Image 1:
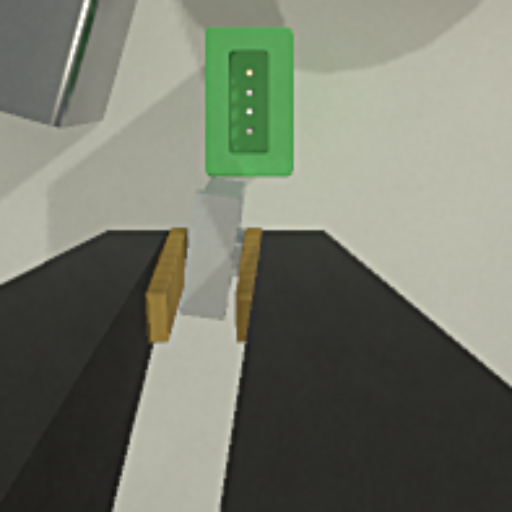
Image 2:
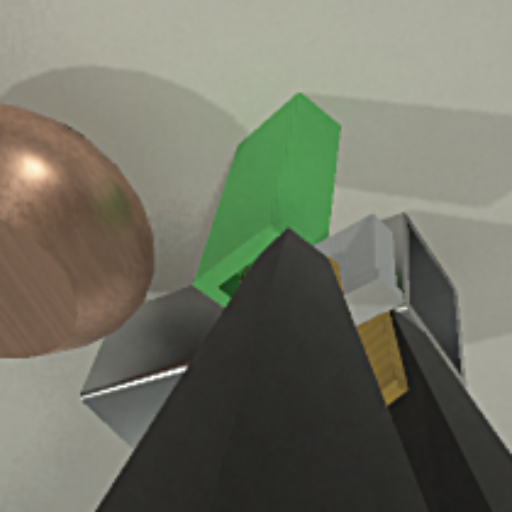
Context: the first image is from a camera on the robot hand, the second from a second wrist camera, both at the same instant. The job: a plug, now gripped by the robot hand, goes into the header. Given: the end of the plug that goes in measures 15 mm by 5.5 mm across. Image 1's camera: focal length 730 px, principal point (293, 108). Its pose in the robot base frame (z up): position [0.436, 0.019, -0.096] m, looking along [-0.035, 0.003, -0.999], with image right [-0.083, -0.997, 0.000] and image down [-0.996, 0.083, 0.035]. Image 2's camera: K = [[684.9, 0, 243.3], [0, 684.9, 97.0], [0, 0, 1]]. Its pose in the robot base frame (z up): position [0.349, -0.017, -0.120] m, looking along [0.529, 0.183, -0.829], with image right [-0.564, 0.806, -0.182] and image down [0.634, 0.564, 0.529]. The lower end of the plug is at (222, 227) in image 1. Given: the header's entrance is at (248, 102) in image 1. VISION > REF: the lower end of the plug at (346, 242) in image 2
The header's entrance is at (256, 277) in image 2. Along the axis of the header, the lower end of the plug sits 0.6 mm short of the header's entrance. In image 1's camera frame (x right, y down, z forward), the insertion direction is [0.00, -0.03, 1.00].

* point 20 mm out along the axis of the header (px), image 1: (239, 106)
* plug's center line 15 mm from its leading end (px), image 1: (210, 256)
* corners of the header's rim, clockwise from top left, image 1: (228, 50), (269, 50), (269, 153), (228, 153)
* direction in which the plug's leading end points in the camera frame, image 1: [0.01, -0.09, 1.00]
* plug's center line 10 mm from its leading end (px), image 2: (346, 286)
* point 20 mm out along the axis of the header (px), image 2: (235, 373)
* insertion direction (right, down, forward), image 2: [0.18, -0.53, 0.83]
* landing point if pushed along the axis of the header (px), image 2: (346, 239)
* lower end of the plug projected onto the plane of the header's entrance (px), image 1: (222, 226)

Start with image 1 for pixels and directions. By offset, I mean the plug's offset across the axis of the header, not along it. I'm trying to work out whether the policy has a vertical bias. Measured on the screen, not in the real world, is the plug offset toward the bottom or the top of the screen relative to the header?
Bottom

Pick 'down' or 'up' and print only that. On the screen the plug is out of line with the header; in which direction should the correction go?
up

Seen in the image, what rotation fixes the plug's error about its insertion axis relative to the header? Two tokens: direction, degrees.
anticlockwise 8

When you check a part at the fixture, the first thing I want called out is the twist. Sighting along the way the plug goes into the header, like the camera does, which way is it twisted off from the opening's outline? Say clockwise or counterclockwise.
clockwise

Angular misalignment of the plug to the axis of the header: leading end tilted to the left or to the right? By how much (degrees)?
0°

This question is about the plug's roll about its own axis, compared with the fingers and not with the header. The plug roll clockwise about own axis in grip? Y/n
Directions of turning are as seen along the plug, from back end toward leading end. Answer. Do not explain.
yes

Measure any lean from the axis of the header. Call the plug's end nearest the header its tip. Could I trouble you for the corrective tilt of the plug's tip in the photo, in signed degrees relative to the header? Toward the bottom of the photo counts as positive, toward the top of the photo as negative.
+3°

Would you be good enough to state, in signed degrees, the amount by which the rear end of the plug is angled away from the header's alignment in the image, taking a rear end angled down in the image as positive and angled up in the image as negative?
+3°

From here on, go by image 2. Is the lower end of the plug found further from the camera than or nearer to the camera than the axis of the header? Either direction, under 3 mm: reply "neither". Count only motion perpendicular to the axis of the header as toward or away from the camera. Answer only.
nearer

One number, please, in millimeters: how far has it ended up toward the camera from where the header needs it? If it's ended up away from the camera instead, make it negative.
+13.0 mm
